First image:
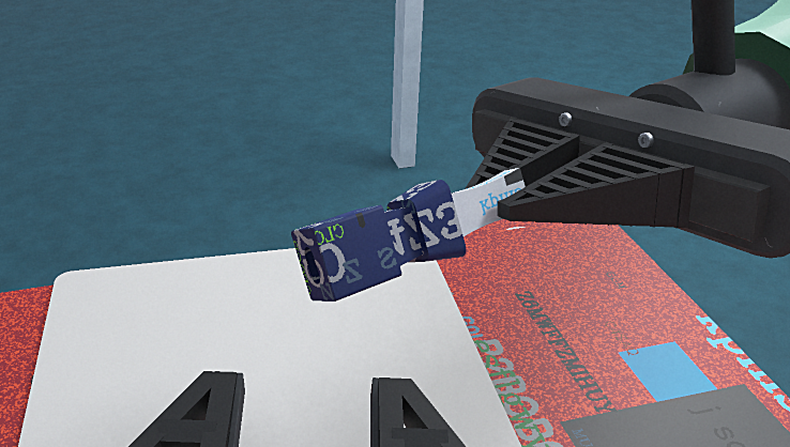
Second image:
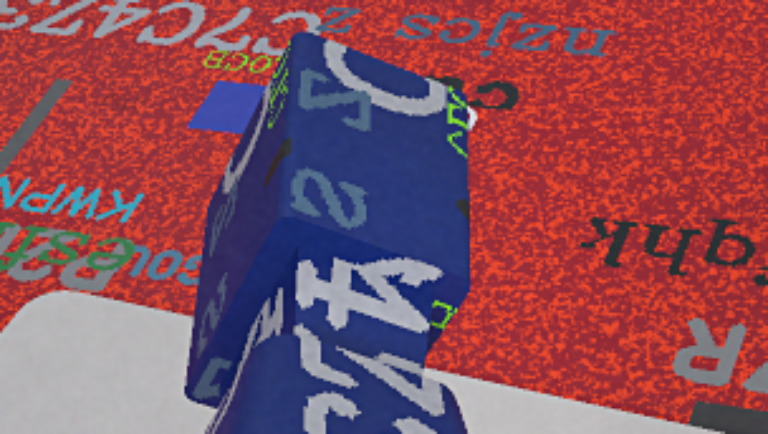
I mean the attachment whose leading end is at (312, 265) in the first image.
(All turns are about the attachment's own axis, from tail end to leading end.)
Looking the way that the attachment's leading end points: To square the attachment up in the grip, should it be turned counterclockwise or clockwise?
Counterclockwise
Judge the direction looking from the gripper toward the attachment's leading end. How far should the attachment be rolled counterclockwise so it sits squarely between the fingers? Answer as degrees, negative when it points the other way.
22.4
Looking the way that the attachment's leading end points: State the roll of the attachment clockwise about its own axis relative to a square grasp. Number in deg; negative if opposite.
22.4
